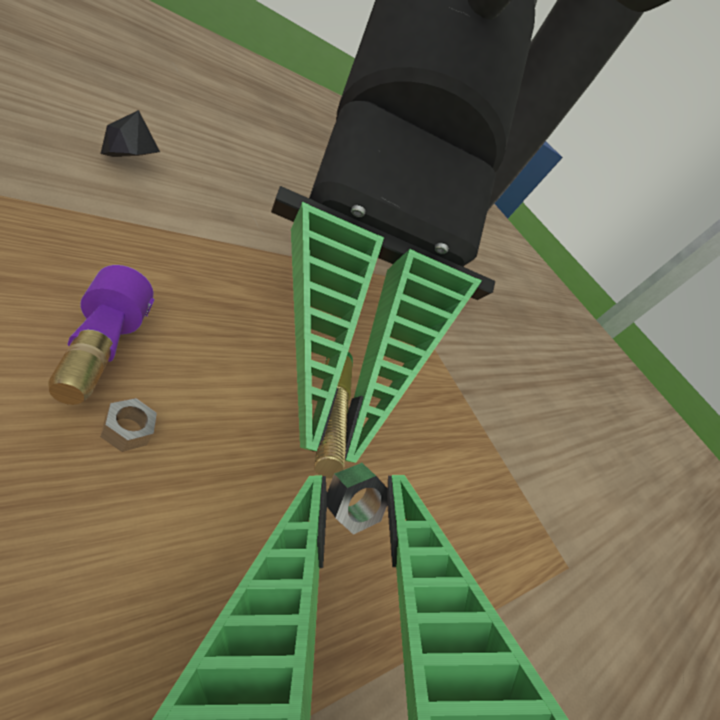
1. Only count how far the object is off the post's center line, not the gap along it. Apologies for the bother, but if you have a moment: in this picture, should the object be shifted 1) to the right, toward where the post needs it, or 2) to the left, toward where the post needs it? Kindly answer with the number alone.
2
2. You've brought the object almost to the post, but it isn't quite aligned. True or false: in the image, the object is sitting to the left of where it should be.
False
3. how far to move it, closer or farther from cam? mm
farther, 3 mm
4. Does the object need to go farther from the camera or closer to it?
Farther from the camera, by 3 mm.
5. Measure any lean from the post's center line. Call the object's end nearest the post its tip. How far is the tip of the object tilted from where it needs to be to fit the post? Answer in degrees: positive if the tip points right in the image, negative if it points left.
-29°
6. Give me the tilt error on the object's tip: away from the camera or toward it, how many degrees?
Away from the camera, 16°
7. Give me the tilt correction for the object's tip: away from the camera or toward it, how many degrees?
Toward the camera, 16°
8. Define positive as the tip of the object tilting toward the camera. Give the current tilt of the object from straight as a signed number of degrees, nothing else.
-16
